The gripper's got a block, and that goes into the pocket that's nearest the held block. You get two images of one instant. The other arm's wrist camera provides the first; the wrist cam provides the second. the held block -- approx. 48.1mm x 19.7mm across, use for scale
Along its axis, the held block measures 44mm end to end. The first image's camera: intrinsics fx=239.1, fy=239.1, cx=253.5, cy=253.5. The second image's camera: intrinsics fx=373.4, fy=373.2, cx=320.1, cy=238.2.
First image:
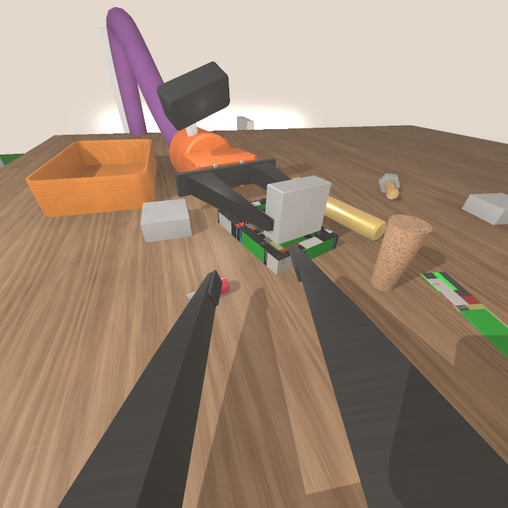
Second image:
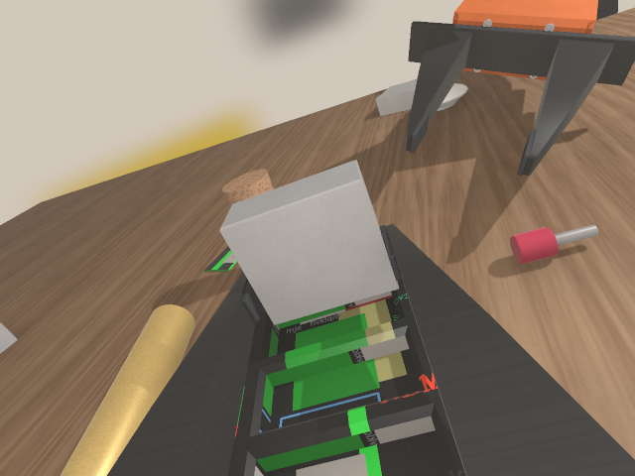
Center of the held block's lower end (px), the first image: (292, 232)
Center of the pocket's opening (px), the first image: (292, 234)
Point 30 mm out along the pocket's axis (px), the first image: (296, 204)
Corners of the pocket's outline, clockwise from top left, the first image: (263, 237), (304, 222), (320, 232), (278, 248)
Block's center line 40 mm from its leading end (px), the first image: (299, 188)
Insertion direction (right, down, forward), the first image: [-0.03, 0.81, 0.59]
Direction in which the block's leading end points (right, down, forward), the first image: [-0.04, 0.81, 0.59]
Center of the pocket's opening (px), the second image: (329, 314)
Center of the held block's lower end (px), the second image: (334, 291)
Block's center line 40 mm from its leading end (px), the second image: (294, 203)
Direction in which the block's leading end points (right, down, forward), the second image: [0.35, 0.81, 0.46]
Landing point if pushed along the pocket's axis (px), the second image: (339, 303)
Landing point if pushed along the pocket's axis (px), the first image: (291, 238)
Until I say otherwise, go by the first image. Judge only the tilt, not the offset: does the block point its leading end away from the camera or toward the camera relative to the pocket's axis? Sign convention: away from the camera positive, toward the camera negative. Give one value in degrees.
-1
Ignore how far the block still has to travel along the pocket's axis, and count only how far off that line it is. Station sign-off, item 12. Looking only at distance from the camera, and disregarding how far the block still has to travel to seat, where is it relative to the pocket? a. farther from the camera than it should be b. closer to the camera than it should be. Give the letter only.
b
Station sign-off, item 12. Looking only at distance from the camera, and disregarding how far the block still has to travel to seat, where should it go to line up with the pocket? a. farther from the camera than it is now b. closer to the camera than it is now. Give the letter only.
a
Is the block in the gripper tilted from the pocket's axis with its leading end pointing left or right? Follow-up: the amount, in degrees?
0°
